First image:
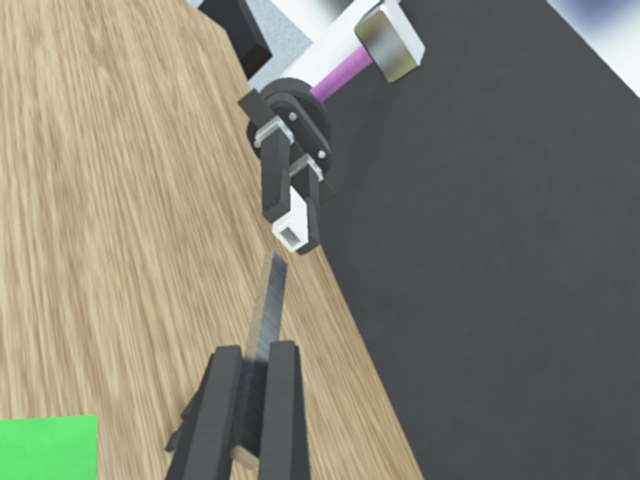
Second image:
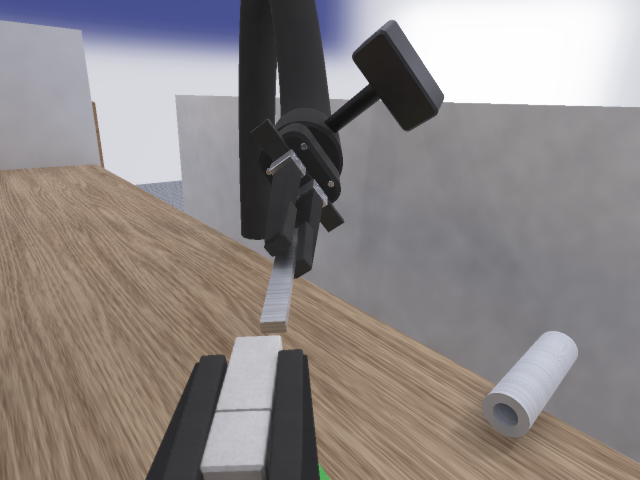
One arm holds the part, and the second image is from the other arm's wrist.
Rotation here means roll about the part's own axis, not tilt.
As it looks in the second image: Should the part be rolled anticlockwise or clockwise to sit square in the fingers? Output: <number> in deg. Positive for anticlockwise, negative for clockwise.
31
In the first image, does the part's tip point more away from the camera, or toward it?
away
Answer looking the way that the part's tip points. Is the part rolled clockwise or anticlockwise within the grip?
anticlockwise
